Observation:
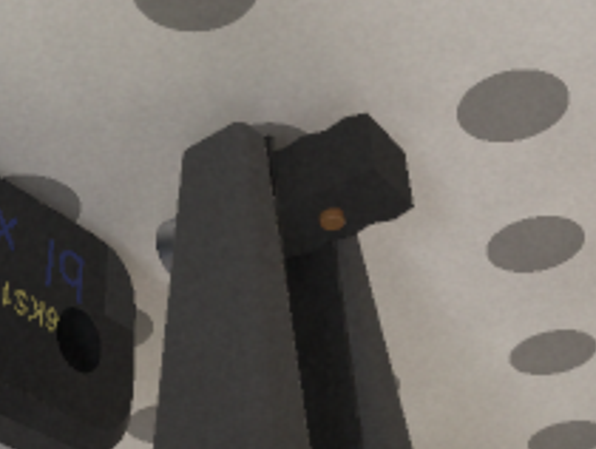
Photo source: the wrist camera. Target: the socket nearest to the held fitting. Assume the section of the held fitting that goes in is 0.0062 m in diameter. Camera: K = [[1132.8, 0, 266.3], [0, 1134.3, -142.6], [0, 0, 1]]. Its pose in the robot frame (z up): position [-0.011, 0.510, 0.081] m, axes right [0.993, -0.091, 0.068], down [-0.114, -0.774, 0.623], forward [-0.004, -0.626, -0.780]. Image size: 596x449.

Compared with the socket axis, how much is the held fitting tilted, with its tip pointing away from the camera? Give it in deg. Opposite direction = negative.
-3

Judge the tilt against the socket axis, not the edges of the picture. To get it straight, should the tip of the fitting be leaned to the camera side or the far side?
Lean it 3° to the far side.
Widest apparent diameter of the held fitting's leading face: 59 px
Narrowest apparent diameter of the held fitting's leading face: 29 px
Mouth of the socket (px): [79, 339]
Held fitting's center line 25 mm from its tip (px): [371, 167]
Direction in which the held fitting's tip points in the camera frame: [-0.84, 0.45, 0.31]

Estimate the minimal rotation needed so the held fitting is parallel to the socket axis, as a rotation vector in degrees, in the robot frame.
[-1, 1, 5]

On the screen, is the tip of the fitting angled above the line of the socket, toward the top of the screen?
Yes

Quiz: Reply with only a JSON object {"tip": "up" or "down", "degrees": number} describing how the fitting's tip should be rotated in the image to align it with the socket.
{"tip": "down", "degrees": 4}

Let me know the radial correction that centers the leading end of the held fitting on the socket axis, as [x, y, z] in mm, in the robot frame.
[0.1, -0.2, 4.9]

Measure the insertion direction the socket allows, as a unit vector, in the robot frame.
[-0.85, -0.53, 0.00]
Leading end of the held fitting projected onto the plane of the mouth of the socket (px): [80, 297]
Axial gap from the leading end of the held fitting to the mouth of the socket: 13.5 mm
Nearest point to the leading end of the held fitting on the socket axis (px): [173, 292]
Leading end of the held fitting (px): [171, 250]

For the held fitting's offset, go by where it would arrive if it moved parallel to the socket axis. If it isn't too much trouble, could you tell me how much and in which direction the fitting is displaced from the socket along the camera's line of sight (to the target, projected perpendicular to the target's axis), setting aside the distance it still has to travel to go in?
2.9 mm away from the camera

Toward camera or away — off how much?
2.9 mm away from the camera.
